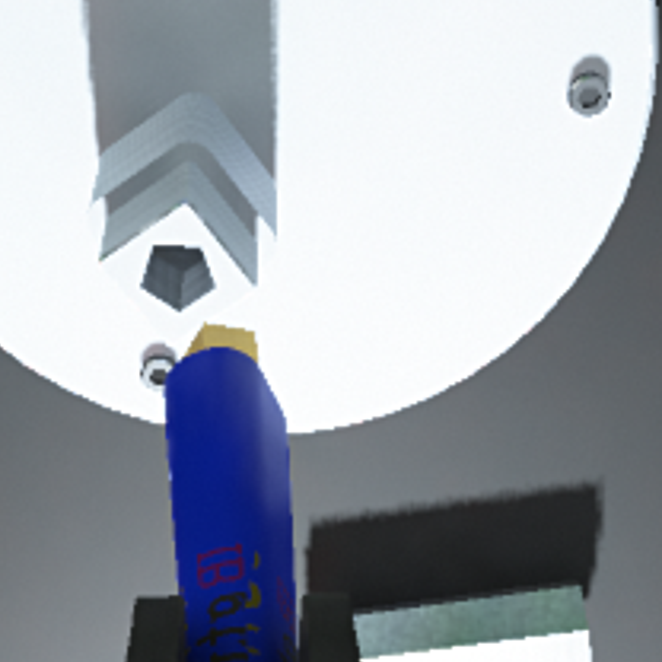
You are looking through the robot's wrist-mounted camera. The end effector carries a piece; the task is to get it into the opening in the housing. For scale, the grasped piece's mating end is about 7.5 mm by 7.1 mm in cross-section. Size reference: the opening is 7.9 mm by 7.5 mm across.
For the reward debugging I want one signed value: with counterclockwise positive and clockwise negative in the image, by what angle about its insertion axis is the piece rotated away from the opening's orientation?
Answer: -12°

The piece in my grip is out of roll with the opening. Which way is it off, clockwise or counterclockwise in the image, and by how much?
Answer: Clockwise, by 12°.

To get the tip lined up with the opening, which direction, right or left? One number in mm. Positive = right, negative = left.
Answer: -4.8

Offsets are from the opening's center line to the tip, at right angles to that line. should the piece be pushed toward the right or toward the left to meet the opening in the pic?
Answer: toward the left

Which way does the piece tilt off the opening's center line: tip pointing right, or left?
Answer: Left

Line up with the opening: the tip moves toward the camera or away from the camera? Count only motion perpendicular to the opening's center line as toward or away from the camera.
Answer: Away

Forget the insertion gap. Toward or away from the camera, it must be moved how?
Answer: Away from the camera

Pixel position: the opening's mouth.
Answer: x=177, y=276

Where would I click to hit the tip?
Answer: x=222, y=356

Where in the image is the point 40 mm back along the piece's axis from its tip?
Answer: x=240, y=639

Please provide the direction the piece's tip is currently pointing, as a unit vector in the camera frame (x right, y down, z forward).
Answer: [-0.09, -0.60, 0.80]

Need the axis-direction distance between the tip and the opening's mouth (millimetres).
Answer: 24.6 mm

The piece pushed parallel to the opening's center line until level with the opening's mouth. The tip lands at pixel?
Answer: x=228, y=238
